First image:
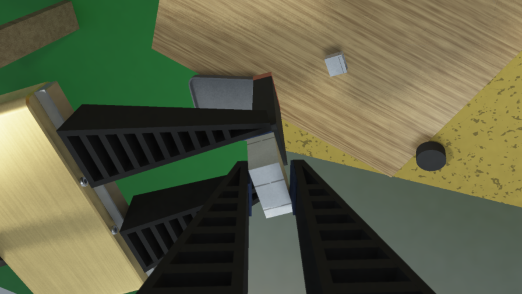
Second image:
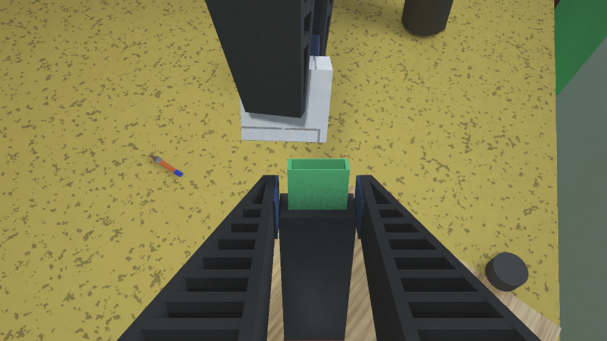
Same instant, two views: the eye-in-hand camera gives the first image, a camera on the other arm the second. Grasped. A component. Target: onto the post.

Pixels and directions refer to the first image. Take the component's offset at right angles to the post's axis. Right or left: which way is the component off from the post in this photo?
It's off to the left.
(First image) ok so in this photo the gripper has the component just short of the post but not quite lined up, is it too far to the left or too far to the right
too far to the left
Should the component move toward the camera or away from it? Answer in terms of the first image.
away
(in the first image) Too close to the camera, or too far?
Too close.
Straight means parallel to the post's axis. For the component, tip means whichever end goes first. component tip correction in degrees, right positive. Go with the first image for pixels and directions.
2.8
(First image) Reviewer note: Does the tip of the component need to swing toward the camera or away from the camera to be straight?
The tip needs to swing 2.3° away from the camera.
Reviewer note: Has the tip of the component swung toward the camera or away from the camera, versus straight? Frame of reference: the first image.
The tip has swung 2.3° toward the camera.
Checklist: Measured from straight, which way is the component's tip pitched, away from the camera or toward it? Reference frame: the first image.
The tip is pitched 2.3° toward the camera.
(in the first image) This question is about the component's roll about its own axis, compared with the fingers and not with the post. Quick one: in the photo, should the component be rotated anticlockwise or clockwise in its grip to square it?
It should be rotated clockwise in its grip.
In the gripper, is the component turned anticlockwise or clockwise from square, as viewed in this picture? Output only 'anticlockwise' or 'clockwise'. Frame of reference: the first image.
anticlockwise
